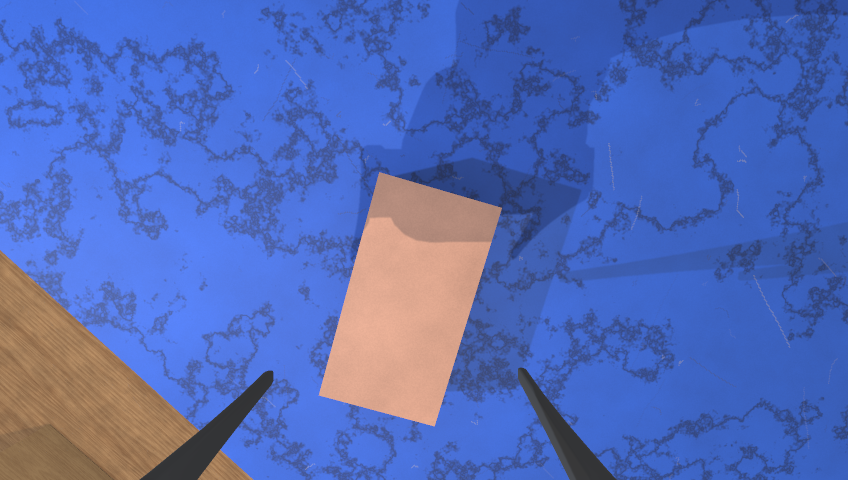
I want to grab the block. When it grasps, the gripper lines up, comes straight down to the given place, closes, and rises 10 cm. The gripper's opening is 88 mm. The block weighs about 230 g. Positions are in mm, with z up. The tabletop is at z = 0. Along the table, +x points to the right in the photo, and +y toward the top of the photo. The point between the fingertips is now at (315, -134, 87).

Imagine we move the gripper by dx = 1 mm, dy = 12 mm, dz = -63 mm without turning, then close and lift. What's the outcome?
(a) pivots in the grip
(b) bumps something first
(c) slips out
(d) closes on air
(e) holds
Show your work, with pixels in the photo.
Open fingertips: (324, 296) and (487, 294)
Their height above the table: 24 mm
Way in: clear.
The fingers overlap it by 10 mm from their tips.
Width at the pads: 66 mm
Once gripped, the pads press on it about 15° from head-on.
Weight: about 230 g
Center of mass: (409, 295), 2 mm horizontally from the middle of where it's gripped
The pads can hold that.
Answer: e

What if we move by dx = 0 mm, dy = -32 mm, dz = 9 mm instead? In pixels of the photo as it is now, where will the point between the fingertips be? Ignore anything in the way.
(394, 475)

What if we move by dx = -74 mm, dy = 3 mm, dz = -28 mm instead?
(232, 336)
